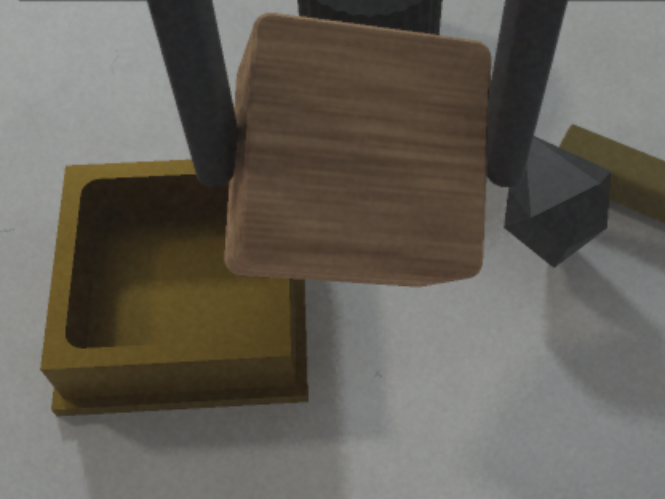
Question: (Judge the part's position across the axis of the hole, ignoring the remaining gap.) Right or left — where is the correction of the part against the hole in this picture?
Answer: Left

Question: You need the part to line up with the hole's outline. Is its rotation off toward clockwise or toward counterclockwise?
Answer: It's off toward clockwise.

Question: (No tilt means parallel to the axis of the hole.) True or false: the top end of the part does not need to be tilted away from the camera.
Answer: False

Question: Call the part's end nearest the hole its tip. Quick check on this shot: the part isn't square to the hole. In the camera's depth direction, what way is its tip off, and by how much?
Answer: Away from the camera, 28°

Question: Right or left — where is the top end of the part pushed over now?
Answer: It is pushed over to the right.

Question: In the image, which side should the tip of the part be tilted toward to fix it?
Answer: Right

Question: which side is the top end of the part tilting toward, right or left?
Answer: right
